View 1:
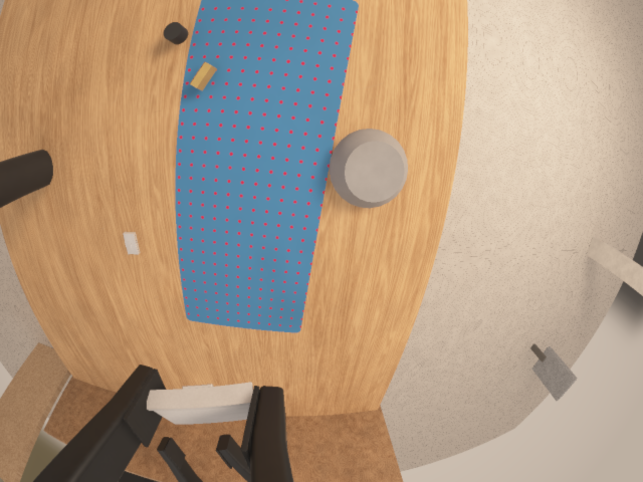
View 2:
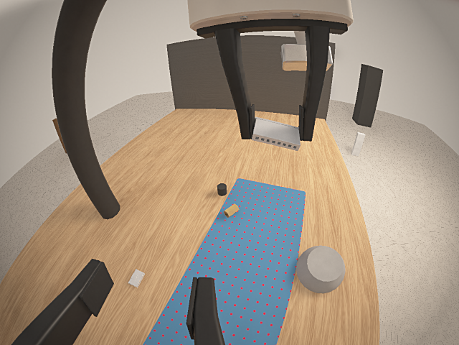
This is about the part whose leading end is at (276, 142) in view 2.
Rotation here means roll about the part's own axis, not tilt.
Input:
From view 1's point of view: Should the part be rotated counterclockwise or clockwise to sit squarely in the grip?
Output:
Clockwise
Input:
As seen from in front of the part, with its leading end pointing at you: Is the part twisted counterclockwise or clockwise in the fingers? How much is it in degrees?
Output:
15.3° clockwise
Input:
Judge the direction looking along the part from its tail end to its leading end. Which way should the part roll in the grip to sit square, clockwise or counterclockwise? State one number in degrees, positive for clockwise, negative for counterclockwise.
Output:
15.3
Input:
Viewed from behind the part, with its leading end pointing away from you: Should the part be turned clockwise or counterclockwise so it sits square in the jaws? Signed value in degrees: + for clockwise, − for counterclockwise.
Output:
15.3
